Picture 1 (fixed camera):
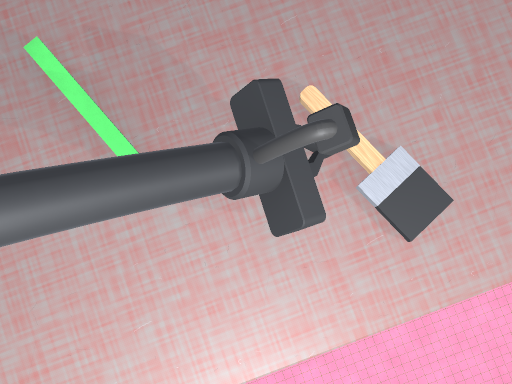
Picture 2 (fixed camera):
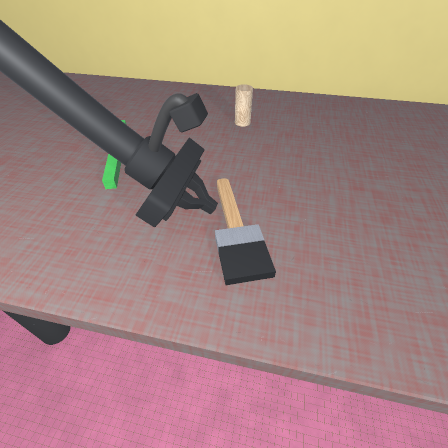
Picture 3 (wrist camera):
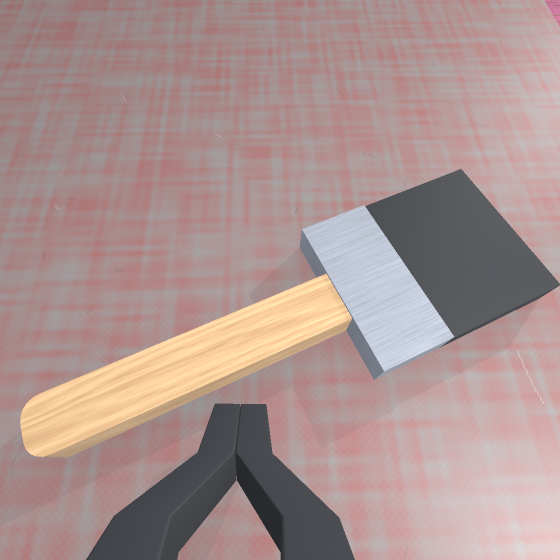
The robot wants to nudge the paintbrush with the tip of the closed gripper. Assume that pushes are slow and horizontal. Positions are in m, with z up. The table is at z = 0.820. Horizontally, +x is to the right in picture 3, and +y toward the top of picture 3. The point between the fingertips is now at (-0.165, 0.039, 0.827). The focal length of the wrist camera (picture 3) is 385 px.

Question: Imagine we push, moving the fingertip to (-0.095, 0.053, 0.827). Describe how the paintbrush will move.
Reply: It slides along with almost no turn.

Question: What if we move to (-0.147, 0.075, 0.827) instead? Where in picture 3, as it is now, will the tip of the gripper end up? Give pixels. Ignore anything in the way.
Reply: (297, 306)
